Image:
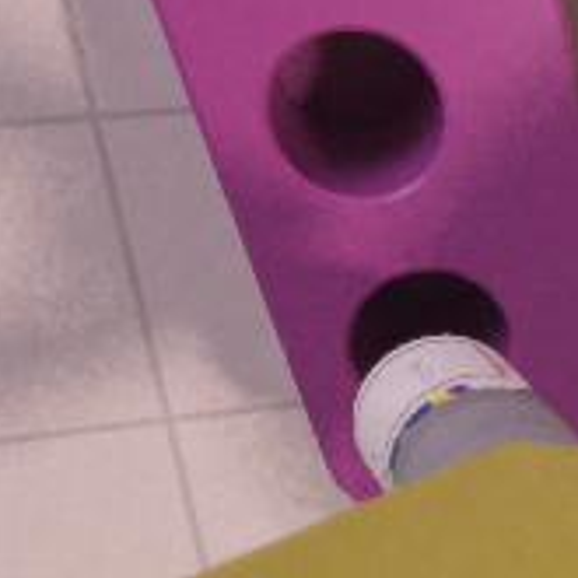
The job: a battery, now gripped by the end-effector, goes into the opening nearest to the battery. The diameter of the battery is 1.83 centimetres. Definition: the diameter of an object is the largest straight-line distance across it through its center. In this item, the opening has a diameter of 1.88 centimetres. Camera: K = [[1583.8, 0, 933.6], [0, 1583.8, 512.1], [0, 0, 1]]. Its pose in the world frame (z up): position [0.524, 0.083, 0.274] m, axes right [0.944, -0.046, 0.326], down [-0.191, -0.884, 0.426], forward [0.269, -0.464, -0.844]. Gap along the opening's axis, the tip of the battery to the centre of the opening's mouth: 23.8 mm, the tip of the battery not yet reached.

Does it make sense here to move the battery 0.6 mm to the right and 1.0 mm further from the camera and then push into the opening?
No. Tilt the battery's back end 12° to the left, pivoting on its leading end. Then make that move, and slide it straight in.
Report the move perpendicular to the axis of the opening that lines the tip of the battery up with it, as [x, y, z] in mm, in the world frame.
[0.5, -1.0, 0.0]
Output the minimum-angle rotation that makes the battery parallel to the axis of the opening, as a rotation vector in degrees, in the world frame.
[-2, -12, 0]
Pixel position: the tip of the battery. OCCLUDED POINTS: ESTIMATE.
(439, 414)
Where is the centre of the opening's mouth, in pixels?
(432, 347)
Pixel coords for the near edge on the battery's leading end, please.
(426, 335)
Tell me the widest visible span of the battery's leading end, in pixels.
173 px
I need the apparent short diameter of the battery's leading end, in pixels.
153 px
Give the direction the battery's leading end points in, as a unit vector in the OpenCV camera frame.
[-0.52, -0.40, 0.75]
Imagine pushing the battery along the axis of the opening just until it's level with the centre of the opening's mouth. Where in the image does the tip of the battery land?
(426, 341)
